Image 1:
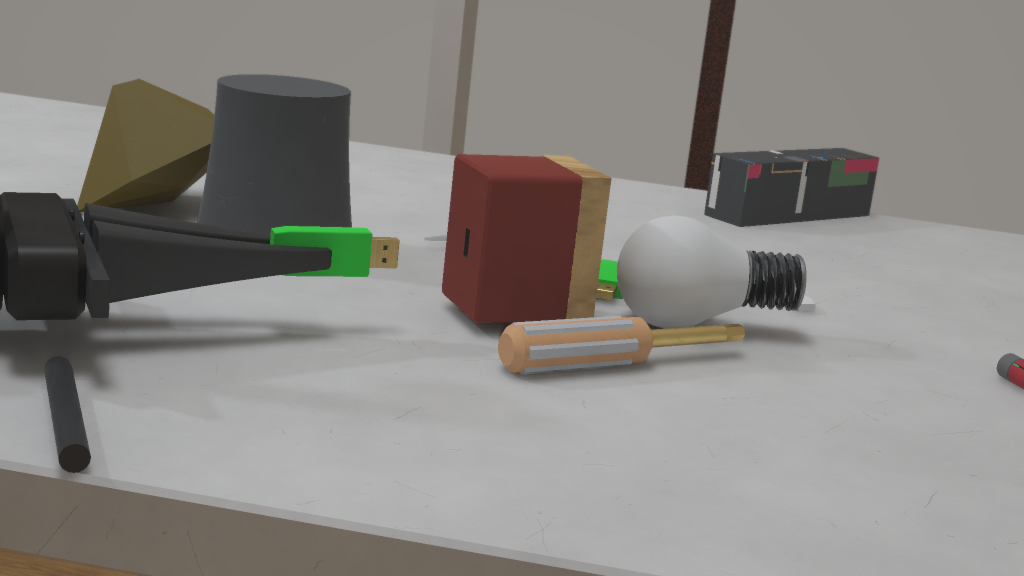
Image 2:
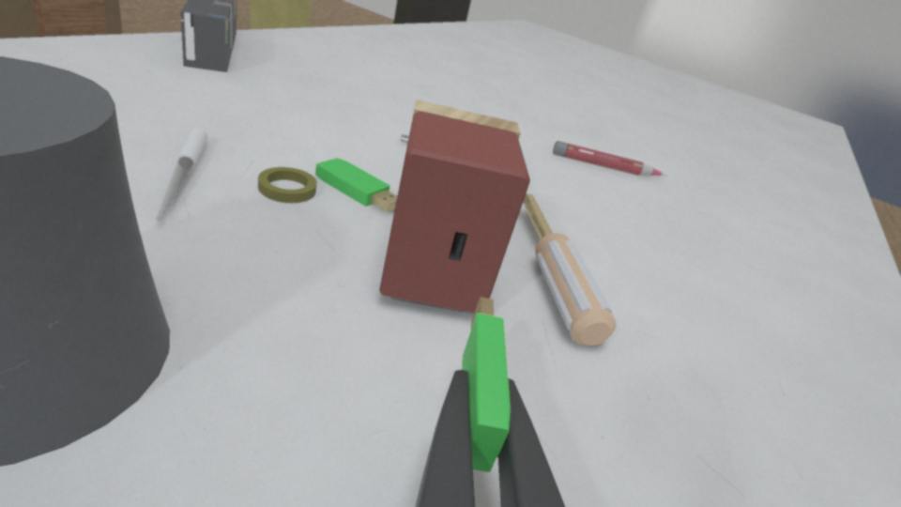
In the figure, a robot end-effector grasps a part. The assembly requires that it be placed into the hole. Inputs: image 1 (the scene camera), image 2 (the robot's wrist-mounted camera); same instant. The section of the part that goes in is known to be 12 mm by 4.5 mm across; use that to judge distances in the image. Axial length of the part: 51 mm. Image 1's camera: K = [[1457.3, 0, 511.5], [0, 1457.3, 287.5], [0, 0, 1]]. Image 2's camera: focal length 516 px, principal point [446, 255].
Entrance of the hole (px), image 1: [466, 243]
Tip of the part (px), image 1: [397, 252]
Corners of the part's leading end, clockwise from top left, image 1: [396, 237], [399, 240], [397, 268], [394, 265]
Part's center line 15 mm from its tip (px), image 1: [361, 252]
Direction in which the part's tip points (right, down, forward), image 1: [0.94, 0.01, 0.35]
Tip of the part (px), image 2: [481, 312]
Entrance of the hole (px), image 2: [457, 246]
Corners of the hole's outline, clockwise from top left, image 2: [455, 231], [468, 234], [460, 261], [447, 259]
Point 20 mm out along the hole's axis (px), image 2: [458, 278]
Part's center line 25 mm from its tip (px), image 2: [482, 368]
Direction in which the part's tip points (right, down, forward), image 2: [0.05, -0.54, 0.84]
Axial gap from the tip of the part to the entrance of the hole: 33 mm
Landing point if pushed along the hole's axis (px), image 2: [477, 255]
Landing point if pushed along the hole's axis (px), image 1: [472, 253]

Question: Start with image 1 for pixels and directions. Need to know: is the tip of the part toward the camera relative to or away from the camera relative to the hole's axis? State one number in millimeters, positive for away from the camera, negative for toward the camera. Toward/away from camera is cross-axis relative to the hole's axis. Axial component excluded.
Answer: -7

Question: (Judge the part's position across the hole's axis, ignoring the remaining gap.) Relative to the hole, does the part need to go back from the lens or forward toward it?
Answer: Back from the lens, 7 mm.

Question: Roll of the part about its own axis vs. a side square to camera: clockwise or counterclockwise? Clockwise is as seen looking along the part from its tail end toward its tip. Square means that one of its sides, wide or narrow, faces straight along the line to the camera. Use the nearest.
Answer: Clockwise

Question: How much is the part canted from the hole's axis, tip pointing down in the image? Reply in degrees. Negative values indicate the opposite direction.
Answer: +1

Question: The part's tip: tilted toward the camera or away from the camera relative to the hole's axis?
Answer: Toward

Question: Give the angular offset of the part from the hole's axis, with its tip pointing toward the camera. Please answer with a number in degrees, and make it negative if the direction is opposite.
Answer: +2
